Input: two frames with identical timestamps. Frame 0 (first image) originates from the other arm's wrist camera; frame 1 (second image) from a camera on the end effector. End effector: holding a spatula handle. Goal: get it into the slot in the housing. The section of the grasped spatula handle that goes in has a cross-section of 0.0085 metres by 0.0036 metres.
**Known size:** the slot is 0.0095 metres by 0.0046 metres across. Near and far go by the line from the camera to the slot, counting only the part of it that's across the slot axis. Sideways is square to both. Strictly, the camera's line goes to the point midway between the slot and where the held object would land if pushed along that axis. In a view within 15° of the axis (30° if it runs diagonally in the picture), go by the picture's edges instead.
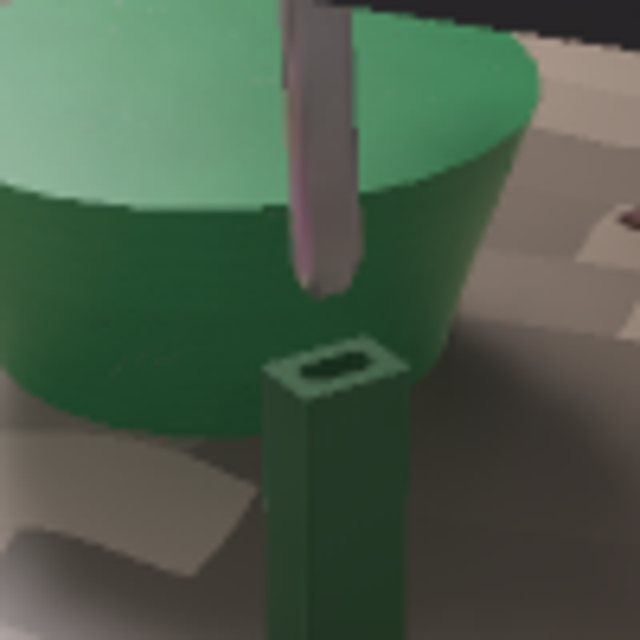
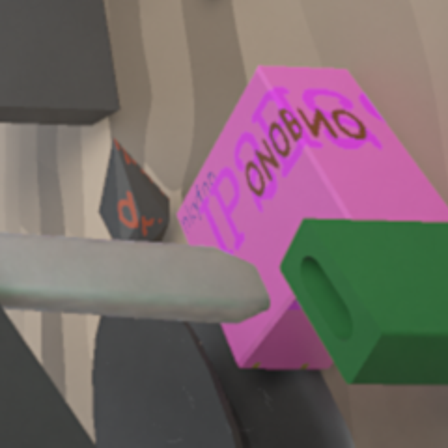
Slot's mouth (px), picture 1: (335, 366)
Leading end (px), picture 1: (328, 290)
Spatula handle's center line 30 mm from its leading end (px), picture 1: (317, 47)
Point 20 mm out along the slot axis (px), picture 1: (336, 208)
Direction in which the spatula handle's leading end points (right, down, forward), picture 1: [0.09, 0.90, 0.42]
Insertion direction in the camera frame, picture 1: [0.04, 0.91, 0.40]
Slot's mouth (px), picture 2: (325, 296)
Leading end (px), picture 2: (259, 286)
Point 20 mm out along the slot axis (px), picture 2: (156, 293)
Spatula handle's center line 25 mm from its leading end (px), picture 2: (38, 271)
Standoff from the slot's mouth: 8.8 mm
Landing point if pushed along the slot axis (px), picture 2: (334, 288)
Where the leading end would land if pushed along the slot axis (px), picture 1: (328, 358)
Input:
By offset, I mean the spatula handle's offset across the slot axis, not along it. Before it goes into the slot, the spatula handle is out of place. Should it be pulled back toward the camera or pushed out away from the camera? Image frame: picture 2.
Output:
Pushed out
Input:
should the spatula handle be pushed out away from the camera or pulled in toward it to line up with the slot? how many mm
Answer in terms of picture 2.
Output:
pushed out away from the camera, 2.0 mm
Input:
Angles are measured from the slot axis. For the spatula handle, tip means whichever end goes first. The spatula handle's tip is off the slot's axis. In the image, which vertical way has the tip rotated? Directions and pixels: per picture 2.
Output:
Down
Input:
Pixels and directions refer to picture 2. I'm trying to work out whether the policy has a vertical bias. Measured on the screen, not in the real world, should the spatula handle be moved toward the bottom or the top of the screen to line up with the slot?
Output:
Bottom
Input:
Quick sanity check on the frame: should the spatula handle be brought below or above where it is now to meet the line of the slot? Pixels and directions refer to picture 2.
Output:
Below
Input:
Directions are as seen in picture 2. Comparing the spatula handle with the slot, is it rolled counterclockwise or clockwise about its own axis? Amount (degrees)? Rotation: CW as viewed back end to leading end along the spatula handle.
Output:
Clockwise, 4 degrees
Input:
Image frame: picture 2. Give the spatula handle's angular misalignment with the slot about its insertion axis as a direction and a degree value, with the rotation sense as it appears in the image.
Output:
clockwise 4 deg
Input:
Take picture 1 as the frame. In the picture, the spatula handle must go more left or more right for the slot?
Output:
More right
